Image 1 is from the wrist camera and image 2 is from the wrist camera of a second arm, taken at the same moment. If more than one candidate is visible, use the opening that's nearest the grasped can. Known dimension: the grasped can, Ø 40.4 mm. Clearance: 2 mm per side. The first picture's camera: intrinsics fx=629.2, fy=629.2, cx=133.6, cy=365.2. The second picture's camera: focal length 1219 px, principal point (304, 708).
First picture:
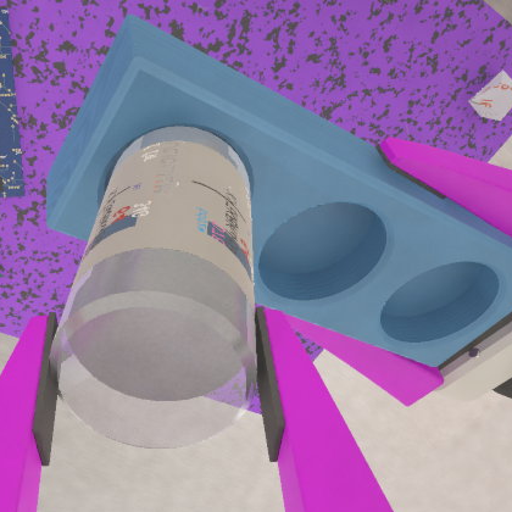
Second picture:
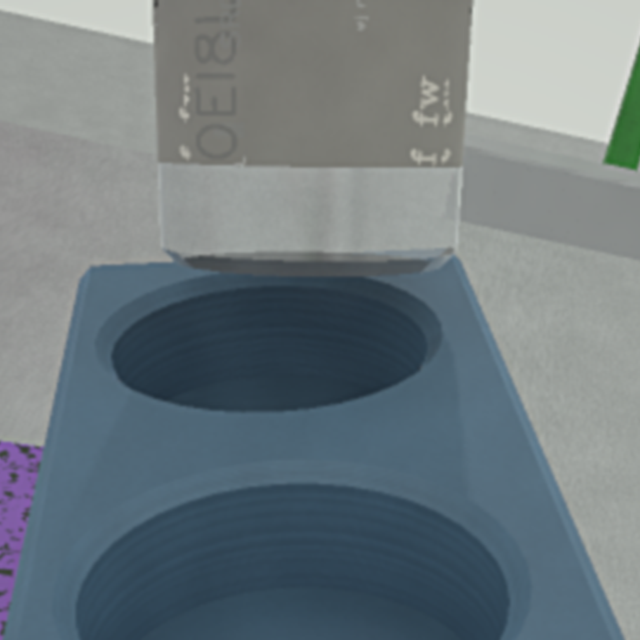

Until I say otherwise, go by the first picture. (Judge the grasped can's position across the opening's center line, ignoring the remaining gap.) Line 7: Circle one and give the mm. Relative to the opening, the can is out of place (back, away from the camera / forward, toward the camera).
Forward, toward the camera, 6.9 mm

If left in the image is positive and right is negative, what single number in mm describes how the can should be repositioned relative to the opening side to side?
+1.3 mm

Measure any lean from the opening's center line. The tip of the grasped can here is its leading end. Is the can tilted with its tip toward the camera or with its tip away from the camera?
It's tilted 13° with its tip away from the camera.

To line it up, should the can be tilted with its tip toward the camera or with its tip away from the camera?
Tilt it 13° with its tip toward the camera.

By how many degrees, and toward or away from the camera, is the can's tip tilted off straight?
13 degrees, away from the camera.

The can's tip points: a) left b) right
b
